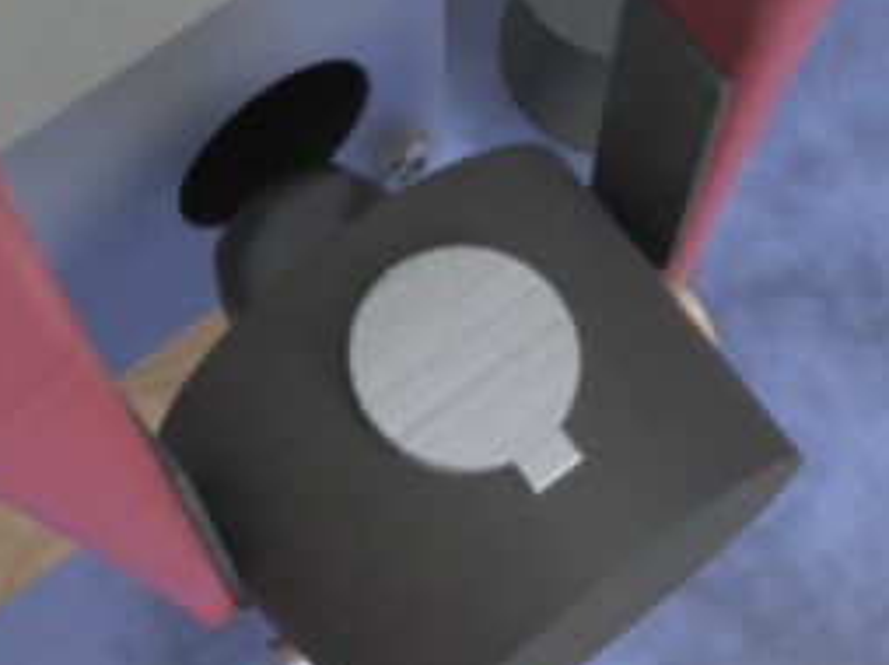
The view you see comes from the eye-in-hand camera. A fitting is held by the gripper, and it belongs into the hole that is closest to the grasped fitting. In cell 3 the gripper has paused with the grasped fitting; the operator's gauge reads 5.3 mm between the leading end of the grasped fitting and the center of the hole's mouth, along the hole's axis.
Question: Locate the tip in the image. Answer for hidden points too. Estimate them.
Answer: (279, 219)
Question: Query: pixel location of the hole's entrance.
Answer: (275, 146)
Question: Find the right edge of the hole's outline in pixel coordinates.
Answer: (363, 74)
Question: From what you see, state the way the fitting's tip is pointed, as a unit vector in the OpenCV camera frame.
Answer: [-0.62, -0.78, 0.04]
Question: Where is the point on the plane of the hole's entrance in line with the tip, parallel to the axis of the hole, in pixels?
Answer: (240, 170)
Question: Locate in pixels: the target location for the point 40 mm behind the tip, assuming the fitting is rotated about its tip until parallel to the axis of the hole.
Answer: (573, 588)
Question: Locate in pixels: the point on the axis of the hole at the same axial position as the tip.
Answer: (314, 194)
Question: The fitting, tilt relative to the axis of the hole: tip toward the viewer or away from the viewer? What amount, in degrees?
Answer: 0°
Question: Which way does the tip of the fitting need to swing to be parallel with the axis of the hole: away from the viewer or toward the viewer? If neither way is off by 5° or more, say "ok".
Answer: ok
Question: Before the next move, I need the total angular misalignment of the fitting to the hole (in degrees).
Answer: 0°
